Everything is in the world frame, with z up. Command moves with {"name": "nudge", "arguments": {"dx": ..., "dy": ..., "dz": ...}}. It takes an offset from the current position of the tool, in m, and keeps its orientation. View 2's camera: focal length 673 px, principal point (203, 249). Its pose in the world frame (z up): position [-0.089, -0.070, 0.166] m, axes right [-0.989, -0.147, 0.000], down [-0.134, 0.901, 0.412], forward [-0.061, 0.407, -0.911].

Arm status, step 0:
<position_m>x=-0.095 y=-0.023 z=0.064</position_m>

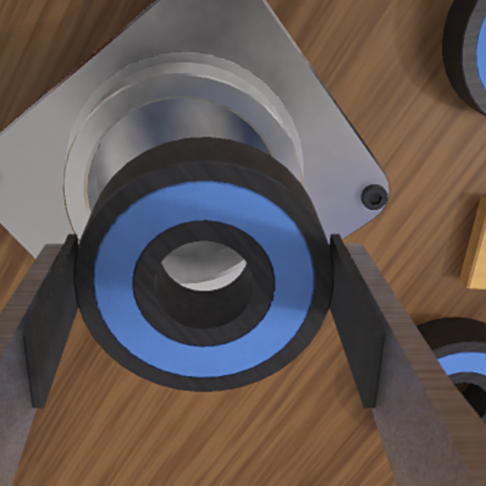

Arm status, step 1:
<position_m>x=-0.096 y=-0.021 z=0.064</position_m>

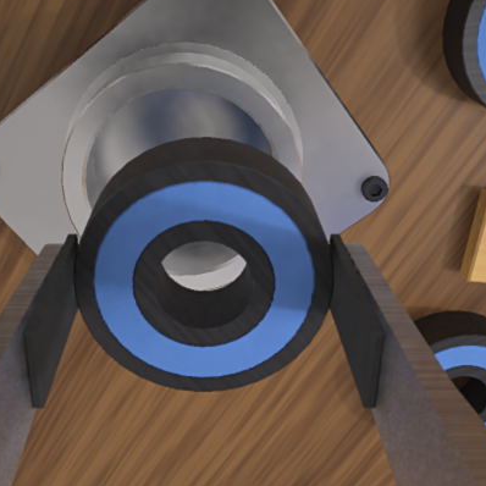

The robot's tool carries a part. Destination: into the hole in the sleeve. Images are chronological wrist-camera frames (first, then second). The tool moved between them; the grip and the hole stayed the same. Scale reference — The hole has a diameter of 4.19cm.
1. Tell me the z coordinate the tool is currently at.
0.064 m

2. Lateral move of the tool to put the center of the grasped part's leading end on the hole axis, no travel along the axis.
{"name": "nudge", "arguments": {"dx": 0.005, "dy": -0.001, "dz": 0.000}}

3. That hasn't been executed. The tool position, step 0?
x=-0.095 y=-0.023 z=0.064

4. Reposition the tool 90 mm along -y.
{"name": "nudge", "arguments": {"dx": 0.000, "dy": -0.090, "dz": 0.000}}
